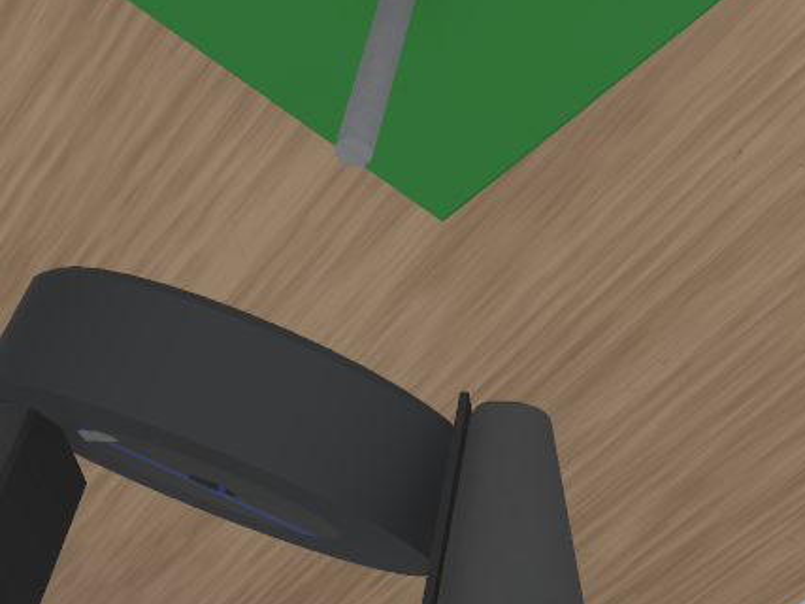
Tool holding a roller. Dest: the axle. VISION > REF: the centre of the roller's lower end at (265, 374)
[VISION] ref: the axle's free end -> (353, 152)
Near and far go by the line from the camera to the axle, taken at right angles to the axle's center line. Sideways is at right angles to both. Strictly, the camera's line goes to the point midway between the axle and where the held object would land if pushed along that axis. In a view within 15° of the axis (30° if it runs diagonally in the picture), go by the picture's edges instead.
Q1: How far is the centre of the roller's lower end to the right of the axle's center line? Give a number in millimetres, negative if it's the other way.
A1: -1.8
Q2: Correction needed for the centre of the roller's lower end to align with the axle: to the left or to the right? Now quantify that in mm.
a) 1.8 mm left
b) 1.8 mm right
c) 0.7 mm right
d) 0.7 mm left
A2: b
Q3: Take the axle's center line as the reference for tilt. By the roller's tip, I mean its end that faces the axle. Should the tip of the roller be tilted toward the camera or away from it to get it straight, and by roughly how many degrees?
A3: Away from the camera, 29°
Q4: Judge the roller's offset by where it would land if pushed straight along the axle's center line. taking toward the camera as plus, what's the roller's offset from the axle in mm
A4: +6.1 mm
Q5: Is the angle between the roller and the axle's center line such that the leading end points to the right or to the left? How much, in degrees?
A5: right, 9°
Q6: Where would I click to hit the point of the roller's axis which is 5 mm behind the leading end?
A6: (236, 433)
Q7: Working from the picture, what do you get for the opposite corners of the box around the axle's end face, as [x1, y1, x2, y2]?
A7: [334, 137, 372, 166]
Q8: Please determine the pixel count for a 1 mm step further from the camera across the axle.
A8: 7.9
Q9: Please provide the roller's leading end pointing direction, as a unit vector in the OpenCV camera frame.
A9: [0.32, -0.88, 0.35]
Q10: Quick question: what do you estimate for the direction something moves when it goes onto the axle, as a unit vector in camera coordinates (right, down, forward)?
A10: [0.00, -0.69, 0.72]
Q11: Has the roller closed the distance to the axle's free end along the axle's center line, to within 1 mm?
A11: no
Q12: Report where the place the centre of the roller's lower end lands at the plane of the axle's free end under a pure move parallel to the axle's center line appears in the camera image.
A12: (348, 99)
